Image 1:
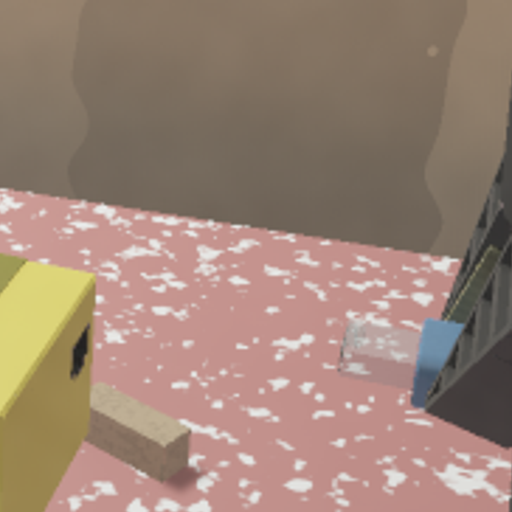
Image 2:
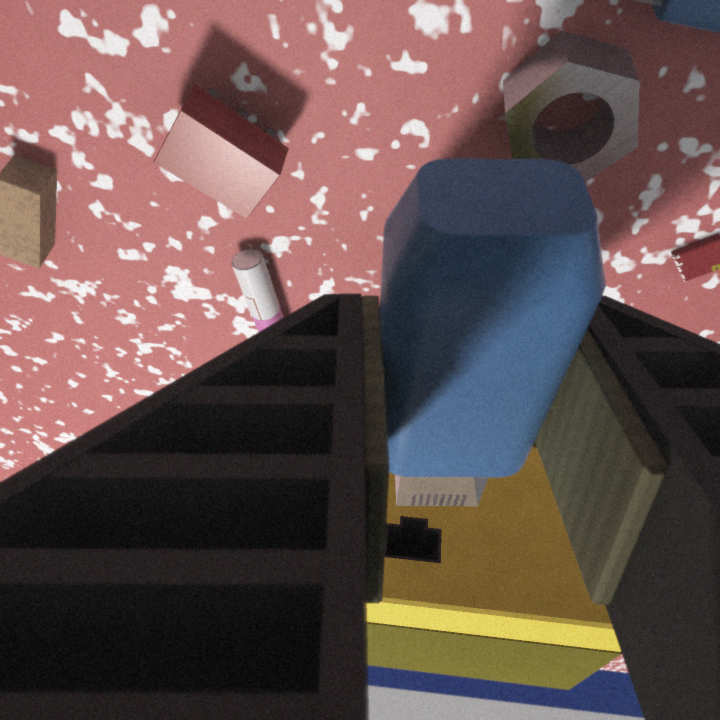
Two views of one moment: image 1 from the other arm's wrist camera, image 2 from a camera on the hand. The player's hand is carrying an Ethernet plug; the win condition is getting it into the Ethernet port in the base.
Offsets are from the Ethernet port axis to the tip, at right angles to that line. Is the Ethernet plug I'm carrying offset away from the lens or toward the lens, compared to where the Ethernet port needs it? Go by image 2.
It's offset toward the lens.

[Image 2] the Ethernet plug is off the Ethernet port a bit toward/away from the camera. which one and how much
toward, 14.2 mm

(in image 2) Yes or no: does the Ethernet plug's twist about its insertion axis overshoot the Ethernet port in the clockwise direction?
No
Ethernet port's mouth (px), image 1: (80, 350)
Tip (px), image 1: (342, 346)
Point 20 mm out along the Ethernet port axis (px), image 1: (164, 368)
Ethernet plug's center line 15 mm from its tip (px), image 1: (417, 361)
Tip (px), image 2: (434, 485)
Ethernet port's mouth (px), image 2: (412, 542)
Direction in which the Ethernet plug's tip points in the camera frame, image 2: [-0.01, 0.61, 0.79]
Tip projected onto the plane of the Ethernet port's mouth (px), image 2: (406, 604)
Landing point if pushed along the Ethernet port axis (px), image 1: (83, 295)
